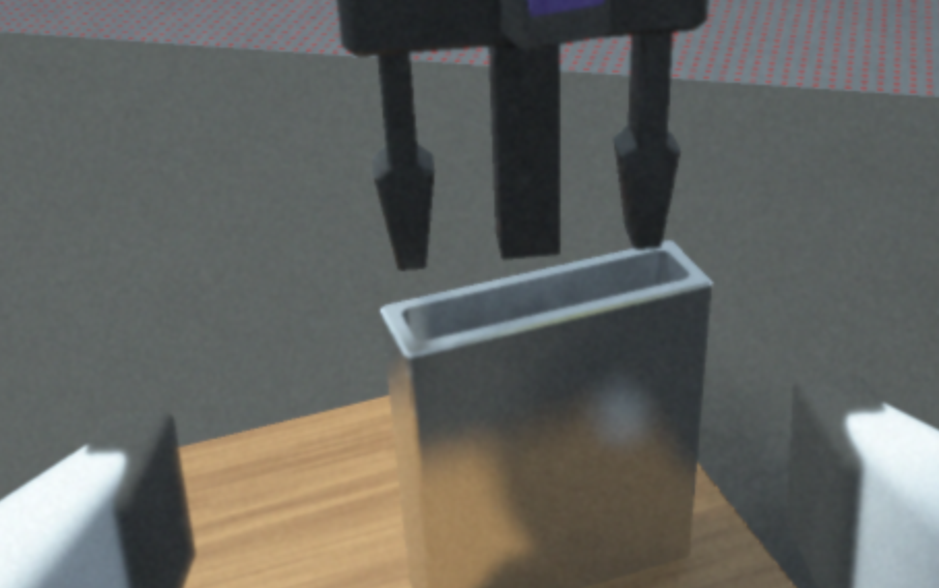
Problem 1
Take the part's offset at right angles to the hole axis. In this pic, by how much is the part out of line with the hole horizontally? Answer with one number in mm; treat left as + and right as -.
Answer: +2 mm
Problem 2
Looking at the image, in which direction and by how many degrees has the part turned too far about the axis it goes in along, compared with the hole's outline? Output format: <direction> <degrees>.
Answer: clockwise 14
